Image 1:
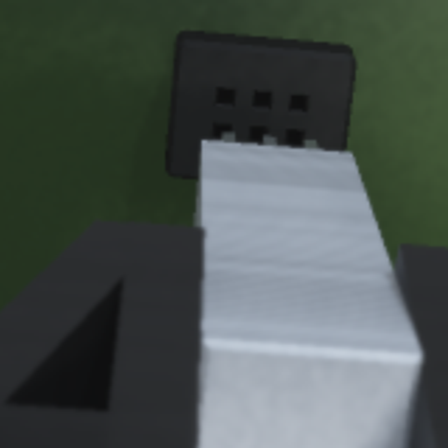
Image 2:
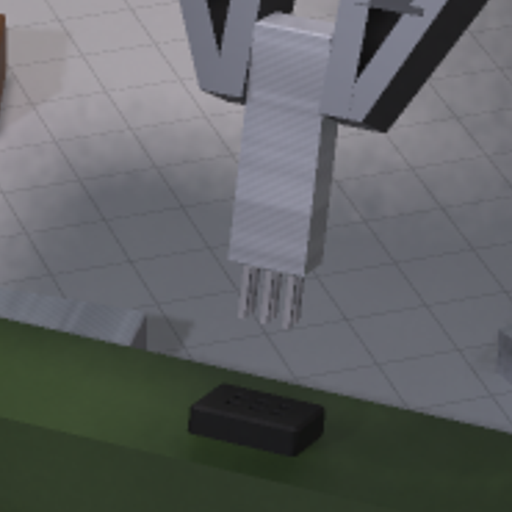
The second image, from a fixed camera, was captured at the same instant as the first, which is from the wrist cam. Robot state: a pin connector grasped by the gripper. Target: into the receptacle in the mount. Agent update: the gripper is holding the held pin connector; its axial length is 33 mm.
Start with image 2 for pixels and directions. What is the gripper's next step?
It's lined up and straight, so guide it straight in.
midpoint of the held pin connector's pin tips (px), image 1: [266, 161]
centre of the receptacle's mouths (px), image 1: [260, 118]
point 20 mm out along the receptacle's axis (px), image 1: [275, 219]
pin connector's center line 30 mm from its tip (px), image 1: [299, 383]
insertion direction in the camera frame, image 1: [-0.04, -0.29, 0.95]
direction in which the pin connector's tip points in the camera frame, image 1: [-0.04, -0.29, 0.96]
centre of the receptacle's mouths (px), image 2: [258, 404]
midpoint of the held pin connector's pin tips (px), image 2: [268, 320]
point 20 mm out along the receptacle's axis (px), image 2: [278, 227]
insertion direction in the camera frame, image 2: [-0.09, 0.98, 0.18]
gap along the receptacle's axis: 9.6 mm
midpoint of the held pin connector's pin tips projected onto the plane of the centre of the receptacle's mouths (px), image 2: [258, 404]
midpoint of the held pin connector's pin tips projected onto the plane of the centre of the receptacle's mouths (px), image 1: [260, 118]
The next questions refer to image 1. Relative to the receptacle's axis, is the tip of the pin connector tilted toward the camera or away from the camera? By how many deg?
away, 0.2°
